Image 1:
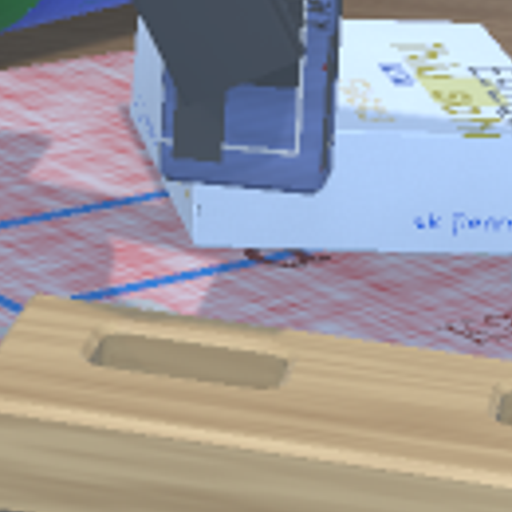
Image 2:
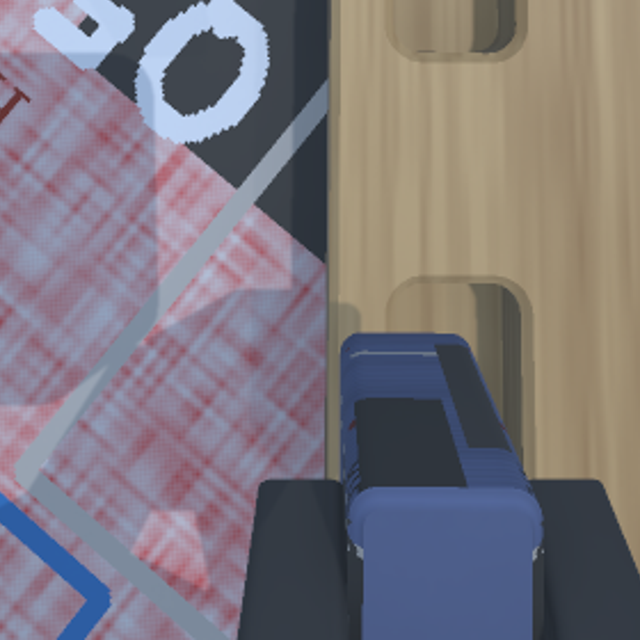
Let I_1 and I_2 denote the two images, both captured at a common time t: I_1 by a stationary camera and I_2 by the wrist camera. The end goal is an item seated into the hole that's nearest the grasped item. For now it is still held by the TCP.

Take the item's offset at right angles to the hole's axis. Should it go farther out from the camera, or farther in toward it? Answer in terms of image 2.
Farther out from the camera, 6.3 mm.

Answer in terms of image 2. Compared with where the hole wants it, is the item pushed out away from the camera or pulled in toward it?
Pulled in

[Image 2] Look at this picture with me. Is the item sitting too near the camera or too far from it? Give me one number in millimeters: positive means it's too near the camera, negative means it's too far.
+6.3 mm

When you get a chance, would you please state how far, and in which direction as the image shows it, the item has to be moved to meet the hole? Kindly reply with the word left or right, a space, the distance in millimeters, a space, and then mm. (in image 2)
right 6.7 mm

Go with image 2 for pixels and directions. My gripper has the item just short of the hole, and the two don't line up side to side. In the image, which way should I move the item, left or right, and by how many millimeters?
Right, 6.7 mm

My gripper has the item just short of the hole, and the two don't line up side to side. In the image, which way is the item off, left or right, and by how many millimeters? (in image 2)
Left, 6.7 mm

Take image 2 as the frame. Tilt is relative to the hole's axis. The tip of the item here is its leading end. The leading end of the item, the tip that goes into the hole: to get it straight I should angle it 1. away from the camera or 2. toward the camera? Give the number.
1

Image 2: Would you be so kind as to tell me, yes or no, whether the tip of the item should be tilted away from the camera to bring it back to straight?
Yes

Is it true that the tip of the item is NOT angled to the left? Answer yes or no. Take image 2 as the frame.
yes

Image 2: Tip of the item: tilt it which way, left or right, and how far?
2° to the left

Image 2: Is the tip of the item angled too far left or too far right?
Too far right
